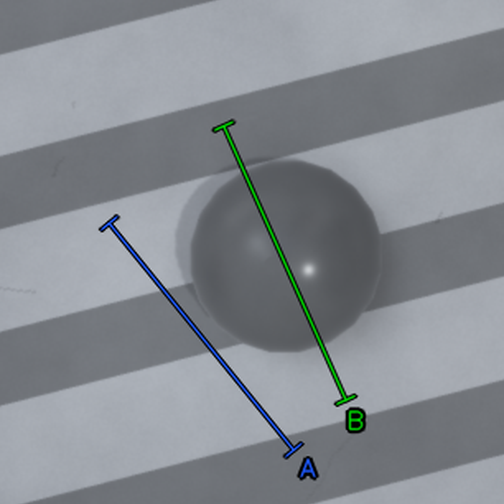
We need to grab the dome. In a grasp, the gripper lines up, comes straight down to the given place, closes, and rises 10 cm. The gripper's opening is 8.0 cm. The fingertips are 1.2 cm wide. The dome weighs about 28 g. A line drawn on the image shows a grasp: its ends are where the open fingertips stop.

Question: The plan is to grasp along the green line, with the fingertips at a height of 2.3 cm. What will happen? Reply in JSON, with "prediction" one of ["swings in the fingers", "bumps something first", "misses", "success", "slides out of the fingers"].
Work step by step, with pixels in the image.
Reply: Open fingertips: (223, 126) and (345, 400)
Way in: clear.
The fingers overlap it by 0.5 cm from their tips.
They meet a corner or a slope.
That's too steep for friction to hold.
Answer: {"prediction": "slides out of the fingers"}
